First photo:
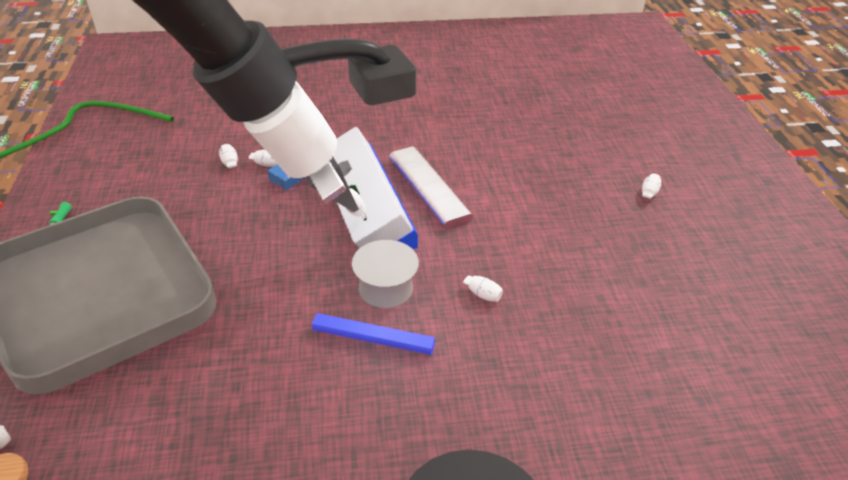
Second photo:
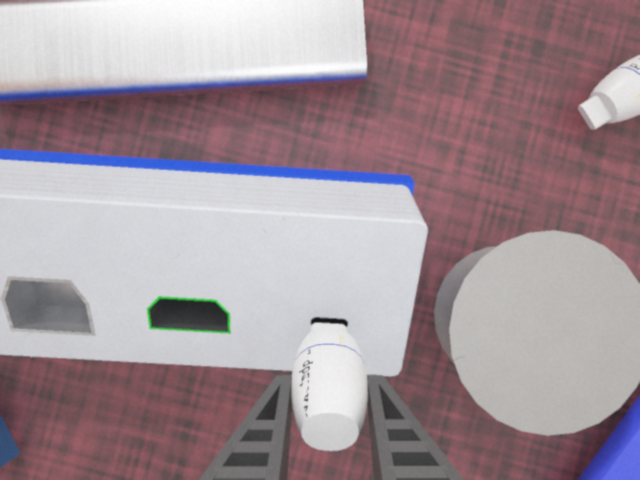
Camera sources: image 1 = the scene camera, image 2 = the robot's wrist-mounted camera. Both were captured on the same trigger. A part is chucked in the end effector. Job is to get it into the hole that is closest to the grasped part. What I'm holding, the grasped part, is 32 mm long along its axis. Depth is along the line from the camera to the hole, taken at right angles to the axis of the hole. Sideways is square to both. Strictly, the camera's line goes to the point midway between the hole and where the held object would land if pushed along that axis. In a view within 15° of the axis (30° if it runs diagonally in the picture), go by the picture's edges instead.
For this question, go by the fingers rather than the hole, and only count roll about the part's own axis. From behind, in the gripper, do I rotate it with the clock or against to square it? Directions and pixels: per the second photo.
against

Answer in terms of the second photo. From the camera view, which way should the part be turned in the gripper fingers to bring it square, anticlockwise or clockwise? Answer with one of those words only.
anticlockwise

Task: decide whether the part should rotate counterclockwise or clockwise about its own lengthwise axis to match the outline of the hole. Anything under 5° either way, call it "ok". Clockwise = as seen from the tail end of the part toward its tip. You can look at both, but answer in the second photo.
ok

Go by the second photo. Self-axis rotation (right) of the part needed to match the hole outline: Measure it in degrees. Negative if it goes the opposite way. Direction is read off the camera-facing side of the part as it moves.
0
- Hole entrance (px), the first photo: (364, 217)
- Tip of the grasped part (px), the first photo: (363, 215)
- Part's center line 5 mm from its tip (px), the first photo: (360, 212)
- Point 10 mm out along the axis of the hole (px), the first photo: (358, 210)
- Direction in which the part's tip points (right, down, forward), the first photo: [0.41, 0.56, 0.72]
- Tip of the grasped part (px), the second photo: (328, 327)
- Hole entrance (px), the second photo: (329, 323)
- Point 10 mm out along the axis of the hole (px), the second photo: (329, 348)
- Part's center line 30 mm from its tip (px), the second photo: (329, 424)
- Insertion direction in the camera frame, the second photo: [0.01, -0.45, 0.89]
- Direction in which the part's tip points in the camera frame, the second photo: [0.01, -0.45, 0.89]
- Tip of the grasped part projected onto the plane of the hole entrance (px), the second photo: (328, 323)
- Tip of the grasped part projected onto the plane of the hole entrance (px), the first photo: (364, 216)
